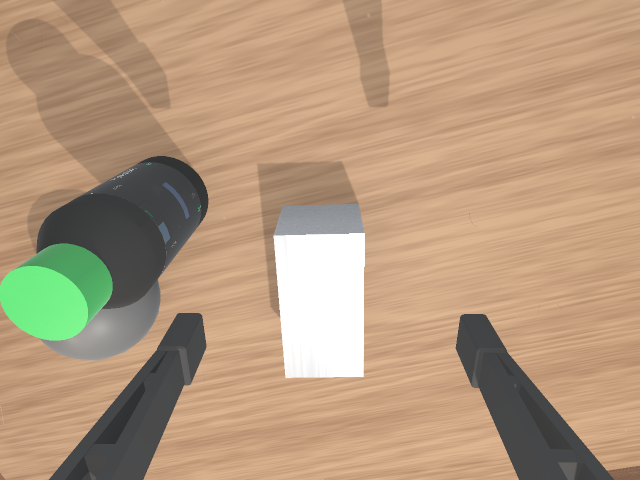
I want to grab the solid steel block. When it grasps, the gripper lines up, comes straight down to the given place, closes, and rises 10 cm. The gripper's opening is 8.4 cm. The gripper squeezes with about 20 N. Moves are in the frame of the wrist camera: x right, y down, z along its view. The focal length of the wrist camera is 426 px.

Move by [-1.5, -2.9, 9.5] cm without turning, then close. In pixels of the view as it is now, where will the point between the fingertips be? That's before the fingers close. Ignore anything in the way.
[299, 243]

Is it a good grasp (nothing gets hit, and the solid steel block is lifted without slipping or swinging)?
No
